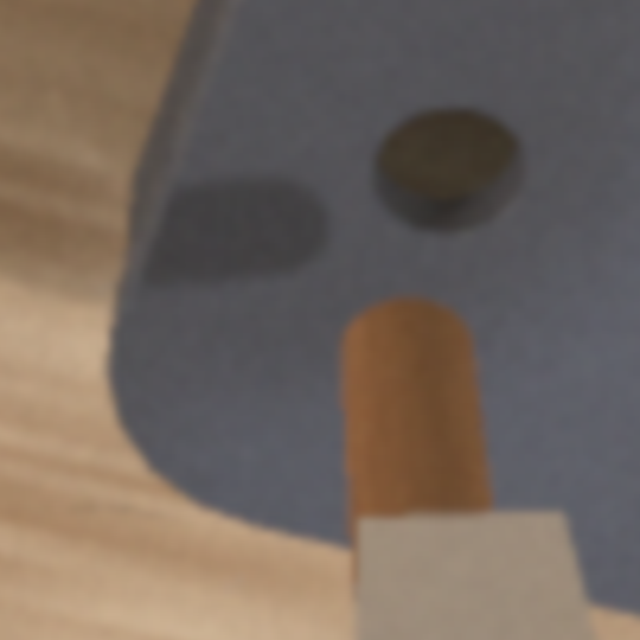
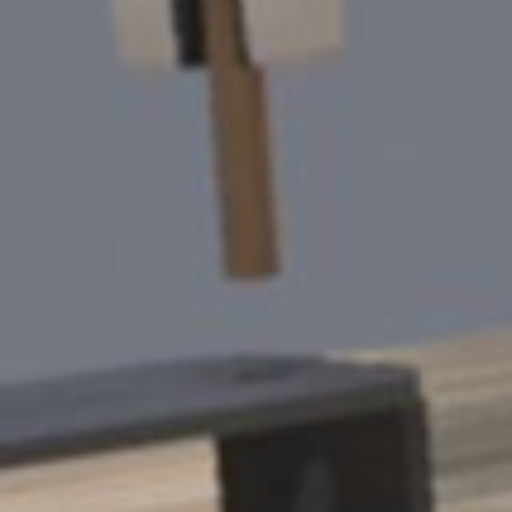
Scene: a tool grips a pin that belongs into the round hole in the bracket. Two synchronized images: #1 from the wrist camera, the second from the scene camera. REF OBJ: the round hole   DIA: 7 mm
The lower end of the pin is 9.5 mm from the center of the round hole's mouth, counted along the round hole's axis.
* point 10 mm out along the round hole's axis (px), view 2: [256, 275]
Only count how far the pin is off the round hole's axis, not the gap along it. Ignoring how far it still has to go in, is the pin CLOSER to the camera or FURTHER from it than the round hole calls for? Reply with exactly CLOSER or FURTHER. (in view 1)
FURTHER
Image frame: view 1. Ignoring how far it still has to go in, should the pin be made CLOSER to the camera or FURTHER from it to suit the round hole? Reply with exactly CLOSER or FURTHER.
CLOSER
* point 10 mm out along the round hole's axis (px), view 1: [466, 309]
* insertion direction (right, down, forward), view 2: [0.07, 0.99, 0.13]
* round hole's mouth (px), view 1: [449, 173]
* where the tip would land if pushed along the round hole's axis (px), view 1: [395, 214]
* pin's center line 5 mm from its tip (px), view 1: [413, 422]
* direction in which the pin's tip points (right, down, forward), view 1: [-0.03, -0.50, 0.86]
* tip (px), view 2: [252, 277]
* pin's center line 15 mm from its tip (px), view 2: [240, 128]
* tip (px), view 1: [406, 345]
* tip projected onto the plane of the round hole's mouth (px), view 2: [259, 371]
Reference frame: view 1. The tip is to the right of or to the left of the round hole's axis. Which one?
left
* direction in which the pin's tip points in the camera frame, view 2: [0.07, 0.99, 0.13]
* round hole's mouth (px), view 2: [263, 374]
